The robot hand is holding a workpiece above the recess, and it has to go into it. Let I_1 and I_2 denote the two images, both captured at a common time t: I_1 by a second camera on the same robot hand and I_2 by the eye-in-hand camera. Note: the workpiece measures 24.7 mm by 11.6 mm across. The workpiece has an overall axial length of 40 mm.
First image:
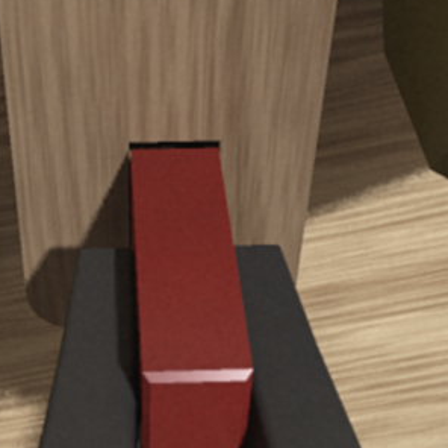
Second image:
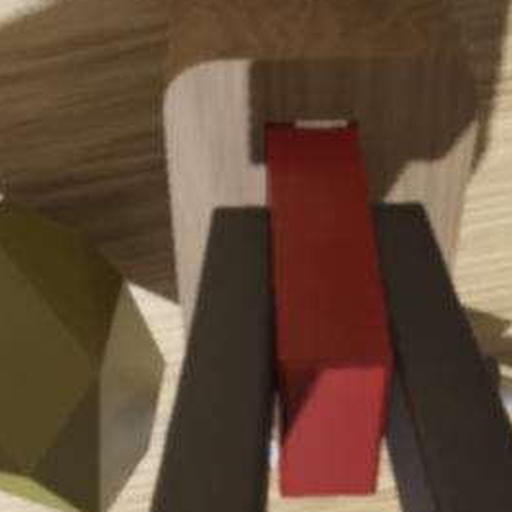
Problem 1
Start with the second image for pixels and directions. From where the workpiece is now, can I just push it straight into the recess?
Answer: Yes. It's lined up and straight, so guide it straight in.

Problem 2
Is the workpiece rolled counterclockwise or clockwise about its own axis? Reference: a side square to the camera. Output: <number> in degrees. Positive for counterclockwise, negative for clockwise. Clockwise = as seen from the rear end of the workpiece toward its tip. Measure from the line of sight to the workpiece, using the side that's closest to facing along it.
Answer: -5
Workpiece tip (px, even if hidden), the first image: (172, 217)
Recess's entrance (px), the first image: (172, 215)
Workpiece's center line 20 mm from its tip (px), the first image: (181, 319)
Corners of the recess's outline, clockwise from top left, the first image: (128, 142), (220, 140), (211, 280), (129, 282)
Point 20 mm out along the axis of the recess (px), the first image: (181, 317)
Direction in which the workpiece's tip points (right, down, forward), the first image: [-0.04, -0.68, 0.73]
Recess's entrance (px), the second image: (310, 195)
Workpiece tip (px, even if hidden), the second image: (310, 194)
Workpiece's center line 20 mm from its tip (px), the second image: (319, 301)
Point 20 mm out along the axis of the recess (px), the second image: (319, 302)
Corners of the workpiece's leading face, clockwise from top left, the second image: (273, 128), (350, 126), (343, 254), (273, 256)
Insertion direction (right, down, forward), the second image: [-0.04, -0.68, 0.73]
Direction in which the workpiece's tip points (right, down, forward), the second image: [-0.04, -0.68, 0.73]
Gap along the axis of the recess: 0.2 mm
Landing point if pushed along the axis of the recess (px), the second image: (310, 194)
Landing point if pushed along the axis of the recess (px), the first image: (172, 216)
